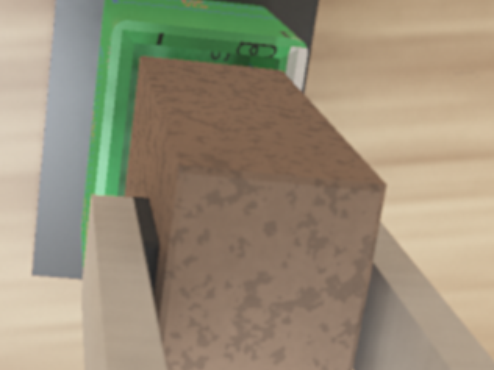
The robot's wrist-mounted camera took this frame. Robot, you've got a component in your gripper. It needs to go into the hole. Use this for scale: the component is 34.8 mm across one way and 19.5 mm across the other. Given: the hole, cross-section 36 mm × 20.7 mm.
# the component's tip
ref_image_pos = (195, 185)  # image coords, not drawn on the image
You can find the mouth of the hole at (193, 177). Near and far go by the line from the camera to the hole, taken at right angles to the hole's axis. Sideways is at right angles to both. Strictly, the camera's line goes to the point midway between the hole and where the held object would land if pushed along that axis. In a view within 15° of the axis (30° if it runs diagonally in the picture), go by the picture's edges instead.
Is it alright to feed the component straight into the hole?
Yes. It's lined up and straight, so guide it straight in.

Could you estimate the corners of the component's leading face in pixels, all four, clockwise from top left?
(144, 59), (277, 73), (242, 301), (117, 291)

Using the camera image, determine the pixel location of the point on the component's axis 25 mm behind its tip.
(218, 244)

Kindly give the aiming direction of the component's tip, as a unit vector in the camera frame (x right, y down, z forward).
[-0.09, -0.33, 0.94]

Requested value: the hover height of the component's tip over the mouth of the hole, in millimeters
3.6

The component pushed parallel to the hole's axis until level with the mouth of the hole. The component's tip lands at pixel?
(192, 177)

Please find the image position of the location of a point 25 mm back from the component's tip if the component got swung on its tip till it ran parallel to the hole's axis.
(218, 245)

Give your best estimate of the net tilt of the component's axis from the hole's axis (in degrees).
0
